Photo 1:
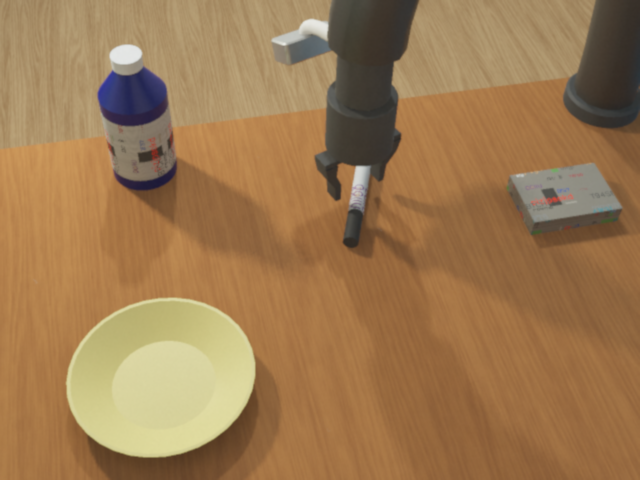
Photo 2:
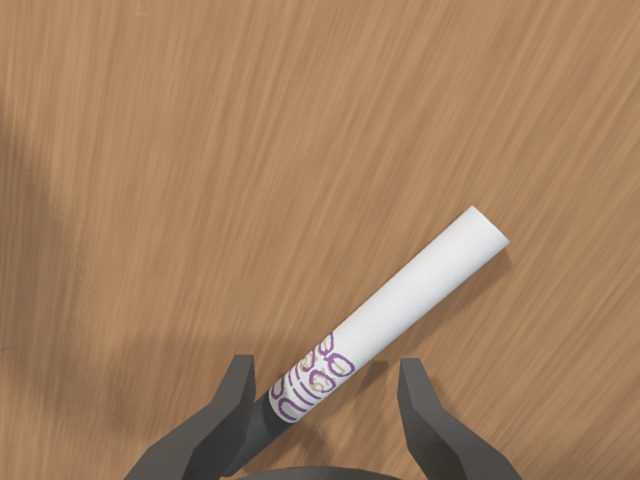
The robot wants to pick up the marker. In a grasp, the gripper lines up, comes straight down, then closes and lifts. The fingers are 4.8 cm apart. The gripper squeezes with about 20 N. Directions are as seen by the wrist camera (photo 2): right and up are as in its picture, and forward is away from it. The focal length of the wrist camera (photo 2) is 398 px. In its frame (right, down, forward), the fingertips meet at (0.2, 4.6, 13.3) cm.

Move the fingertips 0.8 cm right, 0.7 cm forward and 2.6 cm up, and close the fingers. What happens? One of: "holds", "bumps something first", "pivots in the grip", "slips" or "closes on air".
bumps something first

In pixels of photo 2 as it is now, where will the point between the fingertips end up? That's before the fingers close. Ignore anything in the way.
(348, 296)

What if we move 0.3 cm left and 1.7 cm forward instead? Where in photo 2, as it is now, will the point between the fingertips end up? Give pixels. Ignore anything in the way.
(316, 361)

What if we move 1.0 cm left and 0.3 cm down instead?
(295, 385)

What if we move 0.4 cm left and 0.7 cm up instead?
(315, 356)
